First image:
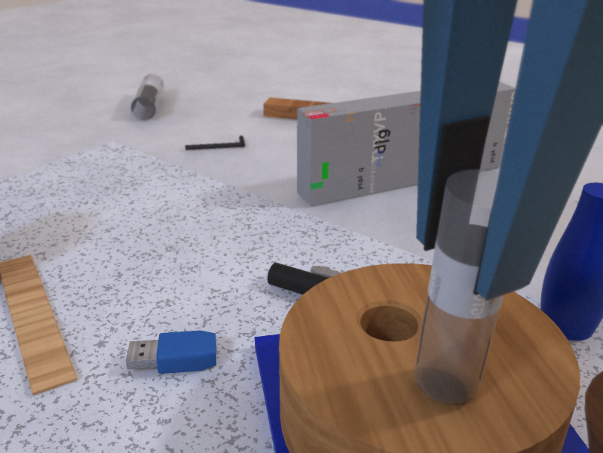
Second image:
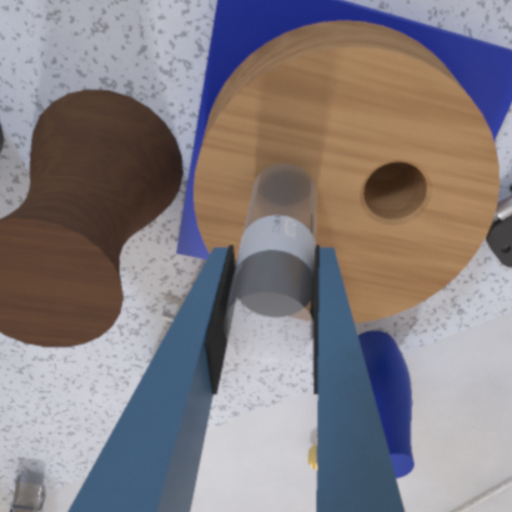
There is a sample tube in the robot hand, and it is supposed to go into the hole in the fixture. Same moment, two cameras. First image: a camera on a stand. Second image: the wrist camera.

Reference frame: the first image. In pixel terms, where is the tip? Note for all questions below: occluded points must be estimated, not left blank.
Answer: [446, 380]
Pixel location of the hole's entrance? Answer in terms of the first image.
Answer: [389, 320]
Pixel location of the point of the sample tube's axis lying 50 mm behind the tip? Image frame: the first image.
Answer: [475, 242]
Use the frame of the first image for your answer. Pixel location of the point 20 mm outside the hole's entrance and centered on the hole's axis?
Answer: [393, 271]
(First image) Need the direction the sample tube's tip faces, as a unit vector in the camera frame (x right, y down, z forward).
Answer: [-0.02, 0.84, 0.54]
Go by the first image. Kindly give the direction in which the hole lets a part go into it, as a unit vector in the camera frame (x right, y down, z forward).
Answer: [-0.01, 0.87, 0.49]
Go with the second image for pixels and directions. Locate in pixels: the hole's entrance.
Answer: [396, 193]
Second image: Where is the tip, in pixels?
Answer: [285, 192]
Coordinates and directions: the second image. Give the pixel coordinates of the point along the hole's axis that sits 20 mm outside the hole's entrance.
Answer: [407, 225]
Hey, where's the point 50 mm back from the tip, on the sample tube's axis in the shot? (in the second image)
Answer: [273, 286]
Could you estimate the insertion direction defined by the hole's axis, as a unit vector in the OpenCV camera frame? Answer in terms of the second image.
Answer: [-0.06, -0.58, 0.81]
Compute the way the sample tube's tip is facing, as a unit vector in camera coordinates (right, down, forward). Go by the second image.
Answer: [0.00, -0.57, 0.82]
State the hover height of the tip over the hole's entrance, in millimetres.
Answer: 3 mm
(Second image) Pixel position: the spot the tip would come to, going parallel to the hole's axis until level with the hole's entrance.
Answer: [285, 188]
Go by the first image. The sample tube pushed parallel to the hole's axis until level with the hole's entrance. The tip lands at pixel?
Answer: [445, 386]
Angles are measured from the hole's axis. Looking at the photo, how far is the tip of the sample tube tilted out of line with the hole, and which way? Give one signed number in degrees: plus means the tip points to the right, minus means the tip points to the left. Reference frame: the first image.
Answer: -1.8°
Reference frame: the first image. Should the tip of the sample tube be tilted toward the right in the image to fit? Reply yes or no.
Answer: yes
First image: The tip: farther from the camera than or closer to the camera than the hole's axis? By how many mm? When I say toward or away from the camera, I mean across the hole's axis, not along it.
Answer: Closer, 28 mm
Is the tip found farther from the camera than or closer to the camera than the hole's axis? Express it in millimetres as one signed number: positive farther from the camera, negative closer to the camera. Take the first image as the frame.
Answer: -28
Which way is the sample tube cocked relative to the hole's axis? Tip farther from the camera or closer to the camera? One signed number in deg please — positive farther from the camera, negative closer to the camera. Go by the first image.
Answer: 3.2
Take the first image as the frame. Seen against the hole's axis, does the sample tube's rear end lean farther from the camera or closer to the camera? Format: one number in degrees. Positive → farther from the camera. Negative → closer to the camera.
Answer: -3.2
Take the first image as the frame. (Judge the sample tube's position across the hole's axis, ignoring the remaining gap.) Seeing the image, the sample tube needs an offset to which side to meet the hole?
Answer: The left
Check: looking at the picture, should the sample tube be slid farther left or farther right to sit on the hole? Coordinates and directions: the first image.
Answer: Farther left
